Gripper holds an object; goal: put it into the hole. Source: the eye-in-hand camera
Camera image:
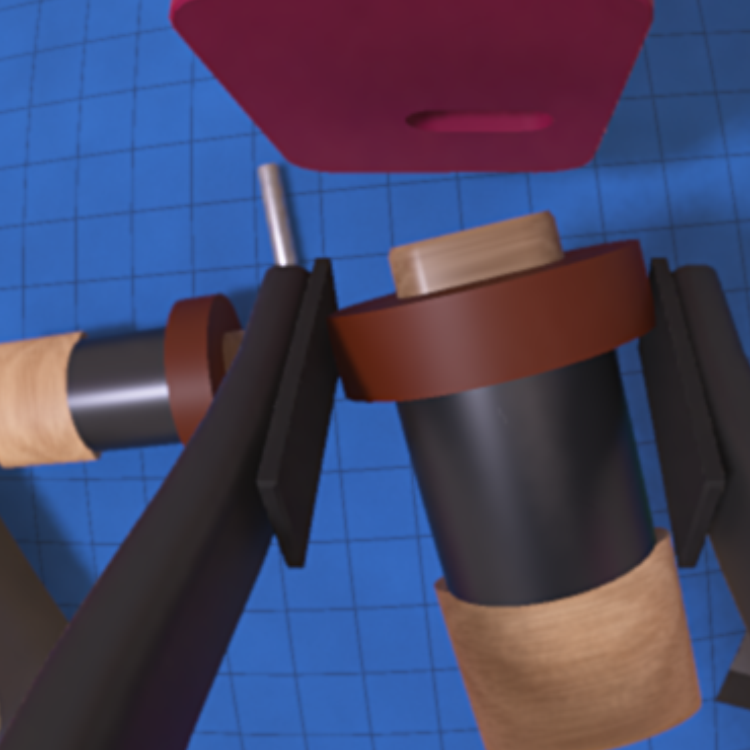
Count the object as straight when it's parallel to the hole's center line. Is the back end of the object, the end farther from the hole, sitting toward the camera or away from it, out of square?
Away from it
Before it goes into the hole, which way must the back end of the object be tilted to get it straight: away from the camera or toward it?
The back end must be tilted 11° toward the camera.
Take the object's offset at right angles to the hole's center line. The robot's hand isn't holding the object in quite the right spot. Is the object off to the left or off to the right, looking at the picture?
It's off to the left.
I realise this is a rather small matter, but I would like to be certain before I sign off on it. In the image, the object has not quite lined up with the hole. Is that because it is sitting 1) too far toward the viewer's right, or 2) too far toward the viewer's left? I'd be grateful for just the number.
2
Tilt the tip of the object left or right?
Right
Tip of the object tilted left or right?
Left
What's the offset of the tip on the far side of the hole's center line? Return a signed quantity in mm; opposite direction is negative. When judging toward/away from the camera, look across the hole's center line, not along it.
-14.5
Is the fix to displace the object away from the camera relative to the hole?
Yes
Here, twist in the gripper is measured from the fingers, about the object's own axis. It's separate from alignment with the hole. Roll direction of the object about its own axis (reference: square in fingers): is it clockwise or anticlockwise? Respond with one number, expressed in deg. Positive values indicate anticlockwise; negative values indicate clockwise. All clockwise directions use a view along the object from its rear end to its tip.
1
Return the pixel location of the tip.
(469, 229)
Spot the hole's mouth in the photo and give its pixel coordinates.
(479, 121)
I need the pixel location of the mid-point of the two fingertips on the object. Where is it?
(491, 304)
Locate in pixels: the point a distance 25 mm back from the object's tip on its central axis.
(512, 404)
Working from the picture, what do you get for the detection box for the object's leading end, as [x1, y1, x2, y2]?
[390, 210, 547, 248]
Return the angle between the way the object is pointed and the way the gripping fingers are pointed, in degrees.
57
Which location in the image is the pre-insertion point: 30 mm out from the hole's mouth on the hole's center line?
(478, 309)
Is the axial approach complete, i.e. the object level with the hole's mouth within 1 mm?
No
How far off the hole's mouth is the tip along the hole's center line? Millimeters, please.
20.4 mm
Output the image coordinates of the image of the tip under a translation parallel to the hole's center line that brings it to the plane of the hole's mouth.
(470, 88)
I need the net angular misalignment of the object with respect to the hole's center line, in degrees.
18
